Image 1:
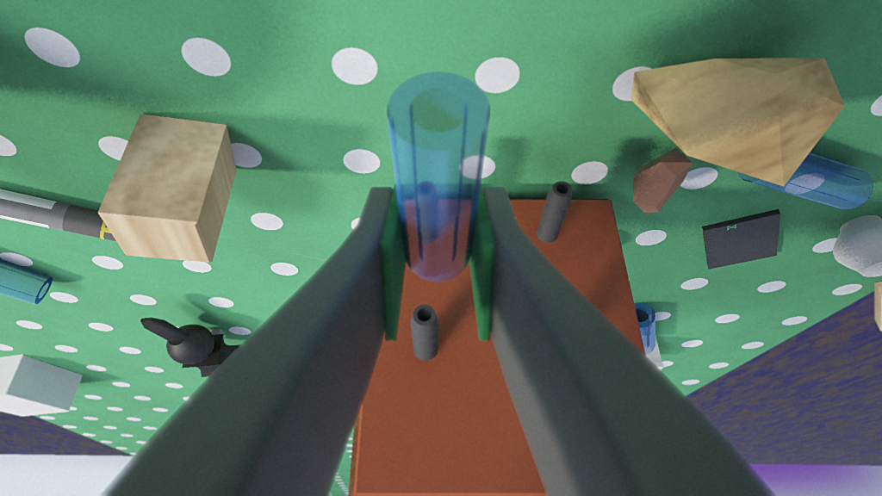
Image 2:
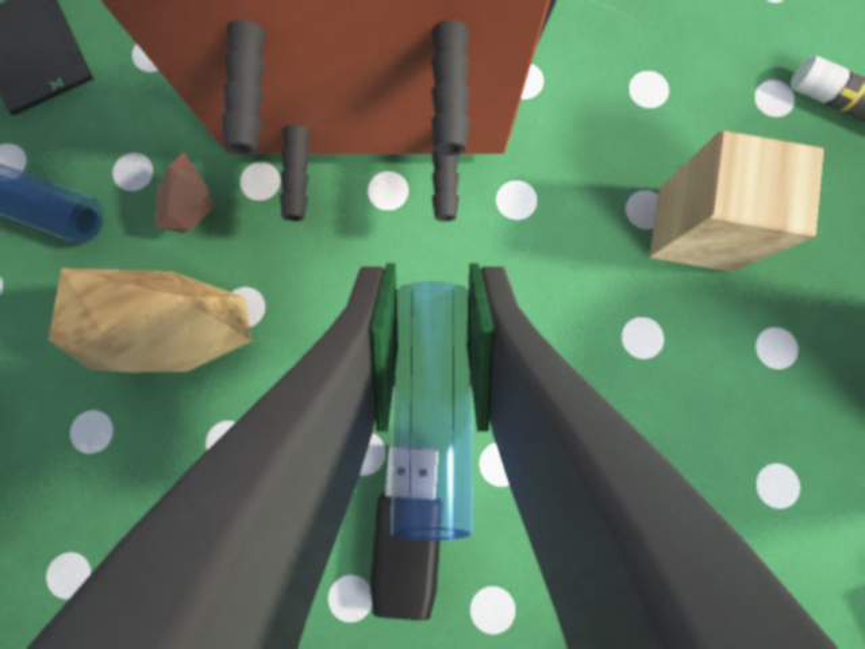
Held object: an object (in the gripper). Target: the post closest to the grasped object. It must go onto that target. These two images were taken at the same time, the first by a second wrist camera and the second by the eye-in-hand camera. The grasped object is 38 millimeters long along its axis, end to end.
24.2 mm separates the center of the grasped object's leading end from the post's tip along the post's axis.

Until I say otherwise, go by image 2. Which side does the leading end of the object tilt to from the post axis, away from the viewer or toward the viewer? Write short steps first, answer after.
If it were straight, the object would be seen about 79° from end-on
It's seen about 75° from end-on
Its tail end leans 79 - 75 = 4° toward the viewer, so its leading end points away from the viewer
Answer: away
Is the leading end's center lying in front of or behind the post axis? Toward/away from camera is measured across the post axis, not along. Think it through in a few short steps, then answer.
Image 2: leading end at [432, 291], post at [450, 149]
Image 1: leading end at [437, 251], post at [424, 314]
Let g be the gap along the axis, d the offset away from image 2's camera, and s the offset to the right in image 2
s ≈ -3.0 mm
In image 2 it looks 22.7 mm out along the axis: 0.9 g + 0.43 d + 0.01 s = 22.7
In image 1 it looks 11.6 mm out along the axis: 0.4 g + 0.91 d + 0.04 s = 11.6
Solving: g = 24.2 mm, d = 2.3 mm
Answer: behind
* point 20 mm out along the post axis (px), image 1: [422, 272]
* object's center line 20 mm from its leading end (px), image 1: [438, 192]
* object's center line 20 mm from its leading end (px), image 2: [432, 411]
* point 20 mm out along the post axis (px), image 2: [450, 264]
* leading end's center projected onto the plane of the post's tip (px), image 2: [432, 155]
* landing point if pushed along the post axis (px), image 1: [437, 305]
